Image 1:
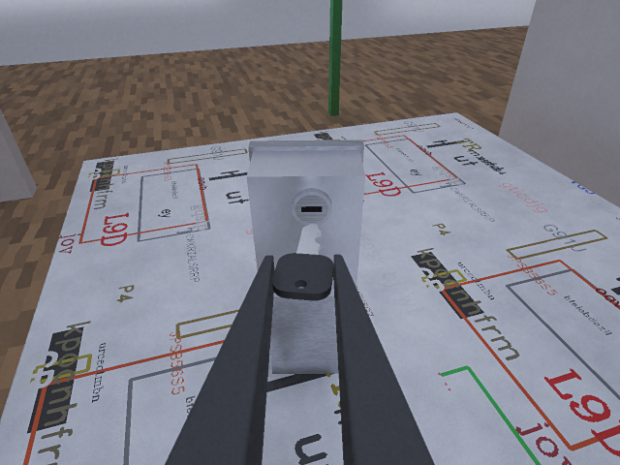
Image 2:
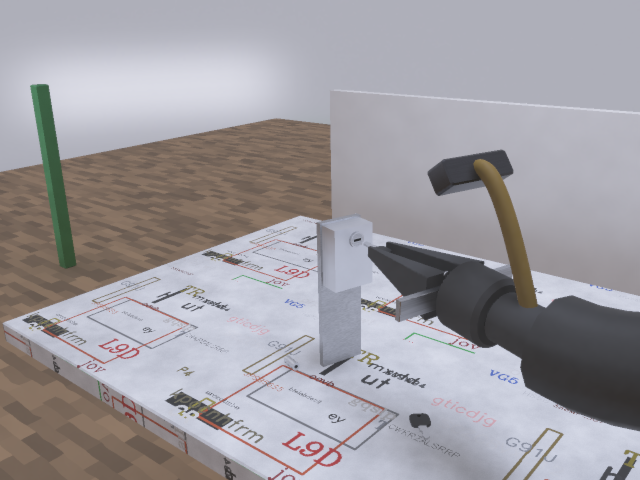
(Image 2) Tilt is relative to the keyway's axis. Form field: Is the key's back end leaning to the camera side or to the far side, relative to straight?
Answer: The back end leans 6.4° to the camera side.
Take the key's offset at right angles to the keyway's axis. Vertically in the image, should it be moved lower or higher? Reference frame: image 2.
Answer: Lower
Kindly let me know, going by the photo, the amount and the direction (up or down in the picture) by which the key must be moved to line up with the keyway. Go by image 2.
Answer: Down, 1.0 mm
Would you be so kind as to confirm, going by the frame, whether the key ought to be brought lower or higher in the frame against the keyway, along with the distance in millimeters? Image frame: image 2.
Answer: Lower, 1.0 mm
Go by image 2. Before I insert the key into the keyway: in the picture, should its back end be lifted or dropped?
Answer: Lifted
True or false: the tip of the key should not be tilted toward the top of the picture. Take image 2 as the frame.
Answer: True
